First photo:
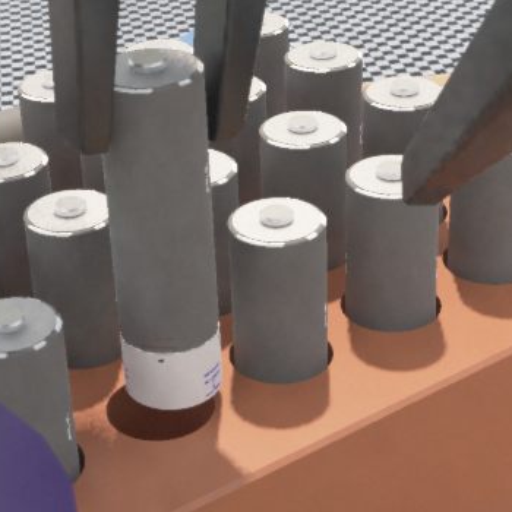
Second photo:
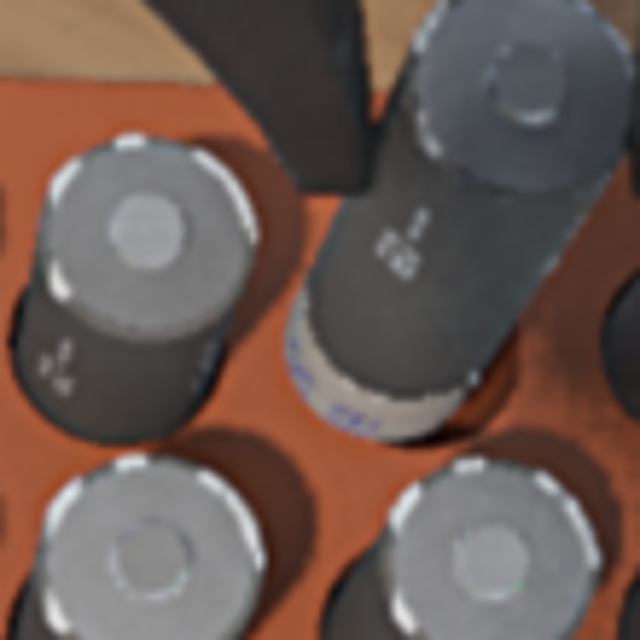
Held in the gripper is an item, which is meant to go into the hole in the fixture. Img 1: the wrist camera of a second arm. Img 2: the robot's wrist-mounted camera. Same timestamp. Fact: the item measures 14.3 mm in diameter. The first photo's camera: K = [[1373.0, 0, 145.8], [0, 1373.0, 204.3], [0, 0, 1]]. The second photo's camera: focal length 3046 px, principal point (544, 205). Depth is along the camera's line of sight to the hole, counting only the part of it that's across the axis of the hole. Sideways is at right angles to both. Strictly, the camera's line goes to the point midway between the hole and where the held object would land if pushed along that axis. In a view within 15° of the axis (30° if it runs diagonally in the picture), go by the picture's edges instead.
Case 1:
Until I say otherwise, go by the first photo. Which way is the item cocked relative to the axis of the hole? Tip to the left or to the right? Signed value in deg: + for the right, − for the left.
0
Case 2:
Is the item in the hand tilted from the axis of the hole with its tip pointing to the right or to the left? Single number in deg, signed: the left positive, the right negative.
0
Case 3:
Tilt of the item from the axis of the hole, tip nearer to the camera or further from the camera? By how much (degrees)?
0 deg
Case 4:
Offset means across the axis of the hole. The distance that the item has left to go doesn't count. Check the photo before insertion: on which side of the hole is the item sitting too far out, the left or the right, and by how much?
The right, 2 mm
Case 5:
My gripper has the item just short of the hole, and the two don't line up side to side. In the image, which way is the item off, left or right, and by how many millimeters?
Right, 2 mm
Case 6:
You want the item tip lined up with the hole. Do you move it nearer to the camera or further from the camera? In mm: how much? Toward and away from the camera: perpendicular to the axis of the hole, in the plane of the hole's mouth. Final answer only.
Nearer, 2 mm
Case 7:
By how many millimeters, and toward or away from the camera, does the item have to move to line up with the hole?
2 mm toward the camera.
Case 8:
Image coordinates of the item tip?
(173, 381)
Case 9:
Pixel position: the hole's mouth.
(160, 406)
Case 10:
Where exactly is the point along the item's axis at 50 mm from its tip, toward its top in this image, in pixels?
(148, 67)
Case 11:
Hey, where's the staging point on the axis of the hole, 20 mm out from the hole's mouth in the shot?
(150, 290)
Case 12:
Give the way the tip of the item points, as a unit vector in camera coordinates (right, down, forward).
[0.08, 0.87, 0.48]
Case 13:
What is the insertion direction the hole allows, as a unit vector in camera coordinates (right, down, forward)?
[0.07, 0.88, 0.47]
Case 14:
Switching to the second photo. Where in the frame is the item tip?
(380, 347)
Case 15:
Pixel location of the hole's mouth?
(416, 346)
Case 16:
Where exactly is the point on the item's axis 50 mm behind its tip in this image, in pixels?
(525, 88)
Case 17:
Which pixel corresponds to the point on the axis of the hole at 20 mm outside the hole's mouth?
(467, 259)
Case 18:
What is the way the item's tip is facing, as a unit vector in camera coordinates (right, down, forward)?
[-0.22, 0.34, 0.91]
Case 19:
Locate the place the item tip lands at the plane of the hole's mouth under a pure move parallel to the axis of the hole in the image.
(375, 357)
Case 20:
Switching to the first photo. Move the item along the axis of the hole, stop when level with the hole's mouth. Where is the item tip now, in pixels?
(174, 395)
